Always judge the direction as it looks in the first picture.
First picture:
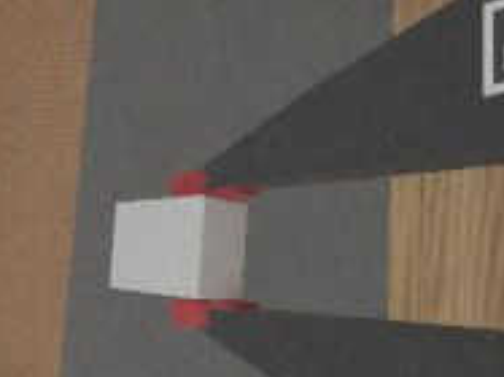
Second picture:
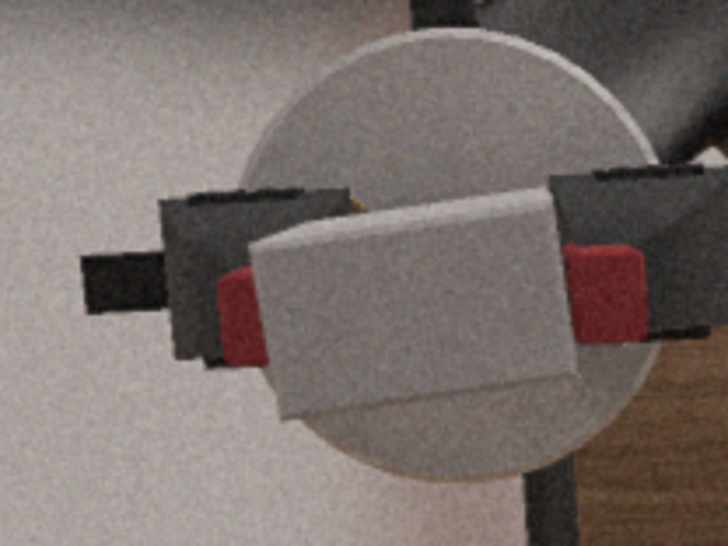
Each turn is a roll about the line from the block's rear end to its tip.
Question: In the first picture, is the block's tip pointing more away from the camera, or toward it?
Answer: Away
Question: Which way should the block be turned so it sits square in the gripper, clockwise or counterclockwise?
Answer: Counterclockwise
